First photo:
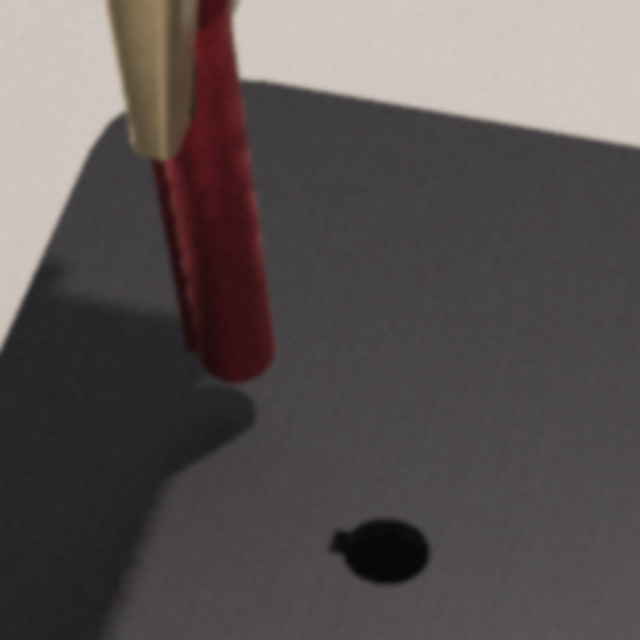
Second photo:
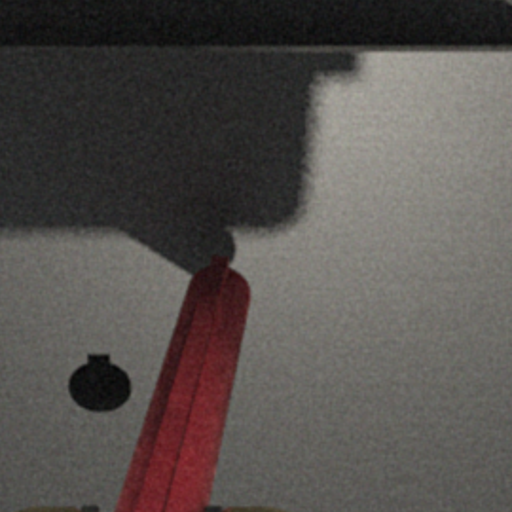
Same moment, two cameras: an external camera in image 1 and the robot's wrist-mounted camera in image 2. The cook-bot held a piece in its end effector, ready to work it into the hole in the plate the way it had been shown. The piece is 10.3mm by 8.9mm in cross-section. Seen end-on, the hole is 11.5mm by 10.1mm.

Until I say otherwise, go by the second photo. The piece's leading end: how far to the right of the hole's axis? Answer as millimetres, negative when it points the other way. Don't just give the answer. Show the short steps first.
Tip at (219, 294), hole at (99, 387)
Gap along the axis ≈ 8.9 mm
Pushed straight in, it lands at (215, 262)
Its miss has a component of 116.1 px to the right
Scale that way ≈ 6.66 px/mm
Offset = 116.1 / 6.66 = 17.4 mm
Answer: 17.4
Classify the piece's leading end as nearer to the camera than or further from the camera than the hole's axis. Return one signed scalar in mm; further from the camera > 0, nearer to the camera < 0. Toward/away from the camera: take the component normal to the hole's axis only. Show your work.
The second photo: tip at (219, 294), hole at (99, 387)
The first photo: tip at (237, 351), hole at (386, 551)
Let g be the gap along the axis, d the offset away from the second photo's camera, and s the offset to the right in the second photo
s ≈ 17.4 mm
In the second photo it looks -13.8 mm out along the axis: 0.6 g + 0.8 d - 0.08 s = -13.8
In the first photo it looks 21.8 mm out along the axis: 0.66 g - 0.14 d + 0.74 s = 21.8
Solving: g = 8.8 mm, d = -22.1 mm
Answer: -22.1
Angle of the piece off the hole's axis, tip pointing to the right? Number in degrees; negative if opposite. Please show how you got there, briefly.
Tip at (219, 294)
30 mm back along its center line: (185, 422)
If it were straight, that would be at (234, 434)
The difference has a component of 49.6 px to the left
At about 9.04 px/mm, that's 49.6 / 9.04 = 5.5 mm
Its rear end leans asin(5.5 / 30) = 11° that way, so its tip points to the right
Answer: 11
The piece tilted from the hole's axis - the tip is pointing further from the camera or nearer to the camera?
Further
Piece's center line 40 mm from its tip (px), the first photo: (200, 113)
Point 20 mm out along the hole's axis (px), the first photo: (394, 426)
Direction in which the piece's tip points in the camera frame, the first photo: [0.10, 0.37, 0.92]
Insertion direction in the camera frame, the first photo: [0.01, 0.52, 0.85]
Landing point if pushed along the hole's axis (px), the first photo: (237, 406)
